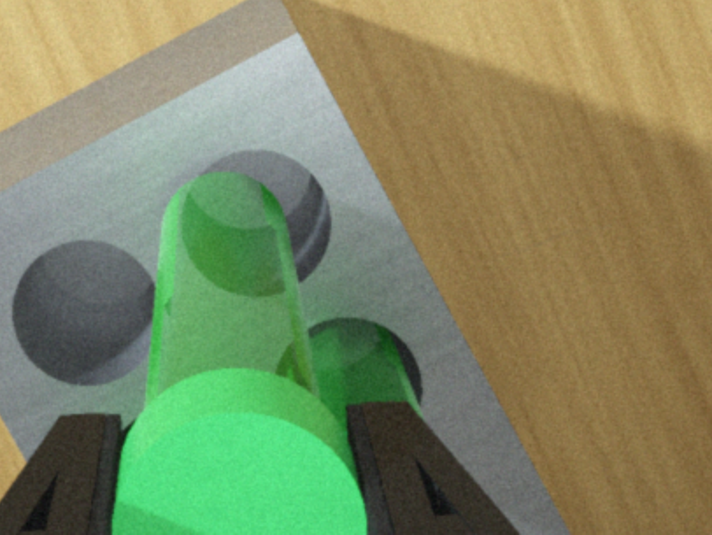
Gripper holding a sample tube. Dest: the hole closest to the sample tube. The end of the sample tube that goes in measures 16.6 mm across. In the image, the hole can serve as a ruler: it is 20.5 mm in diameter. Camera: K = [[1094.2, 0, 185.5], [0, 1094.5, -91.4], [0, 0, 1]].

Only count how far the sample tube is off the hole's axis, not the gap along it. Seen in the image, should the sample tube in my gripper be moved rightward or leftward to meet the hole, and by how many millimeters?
Rightward, 4.4 mm

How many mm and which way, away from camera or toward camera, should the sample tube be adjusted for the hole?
0.8 mm away from the camera.

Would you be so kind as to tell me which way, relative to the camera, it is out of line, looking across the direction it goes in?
Toward the camera

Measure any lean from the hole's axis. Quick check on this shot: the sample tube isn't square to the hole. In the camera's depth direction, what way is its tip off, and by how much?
Toward the camera, 2.5°

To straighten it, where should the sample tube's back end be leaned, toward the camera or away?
It should be leaned toward the camera.

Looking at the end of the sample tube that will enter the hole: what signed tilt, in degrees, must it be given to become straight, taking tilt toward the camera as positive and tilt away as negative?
-2.5°
